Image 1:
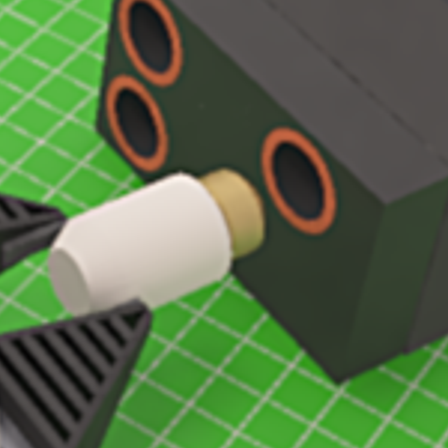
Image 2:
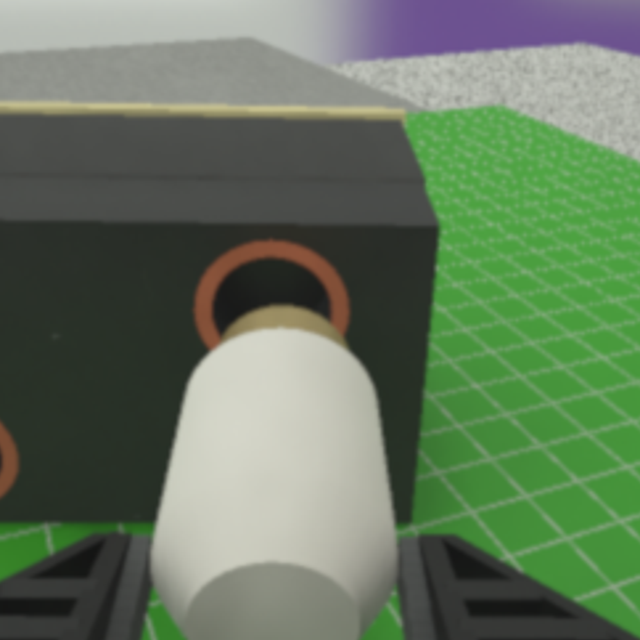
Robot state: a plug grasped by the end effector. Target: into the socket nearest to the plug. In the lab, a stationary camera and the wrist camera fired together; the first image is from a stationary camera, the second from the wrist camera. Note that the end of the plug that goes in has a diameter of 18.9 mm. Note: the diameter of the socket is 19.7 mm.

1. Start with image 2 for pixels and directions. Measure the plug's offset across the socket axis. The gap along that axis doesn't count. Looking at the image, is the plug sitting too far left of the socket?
No
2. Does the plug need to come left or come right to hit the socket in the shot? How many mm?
Left, 2.1 mm
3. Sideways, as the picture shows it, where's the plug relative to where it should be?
Too far right
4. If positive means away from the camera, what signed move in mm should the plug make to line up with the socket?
+2.0 mm
